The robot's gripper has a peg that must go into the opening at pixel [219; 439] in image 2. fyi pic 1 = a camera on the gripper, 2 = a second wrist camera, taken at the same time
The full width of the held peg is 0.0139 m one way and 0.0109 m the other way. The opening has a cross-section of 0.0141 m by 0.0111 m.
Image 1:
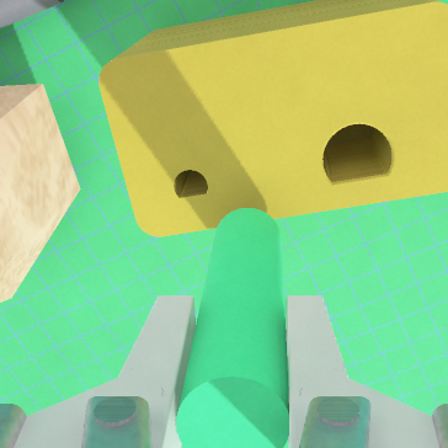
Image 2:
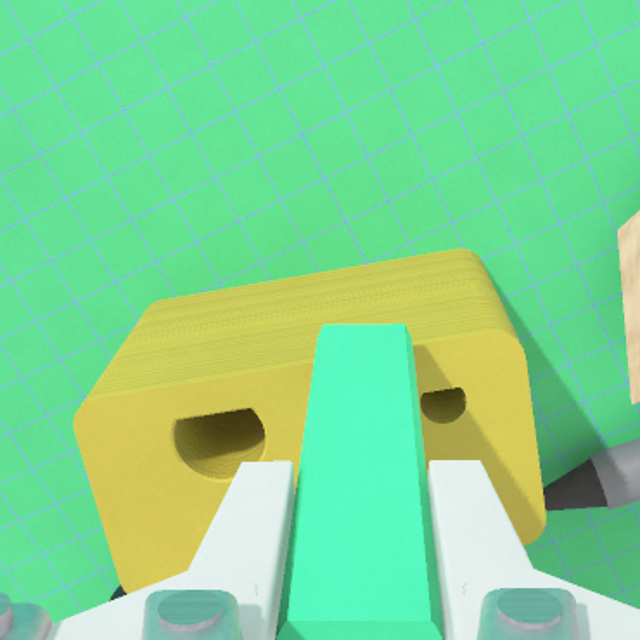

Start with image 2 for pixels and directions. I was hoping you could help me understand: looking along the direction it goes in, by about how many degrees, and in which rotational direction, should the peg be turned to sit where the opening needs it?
10° counterclockwise

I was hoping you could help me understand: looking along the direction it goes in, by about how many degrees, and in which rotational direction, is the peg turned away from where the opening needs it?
10° clockwise

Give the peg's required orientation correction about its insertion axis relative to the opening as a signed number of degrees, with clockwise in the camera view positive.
-10°

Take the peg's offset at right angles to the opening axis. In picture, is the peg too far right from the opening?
Yes

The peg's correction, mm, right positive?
-19 mm

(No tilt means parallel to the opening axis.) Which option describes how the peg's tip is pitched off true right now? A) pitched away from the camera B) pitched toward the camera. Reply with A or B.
B

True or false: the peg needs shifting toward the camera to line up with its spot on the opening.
False
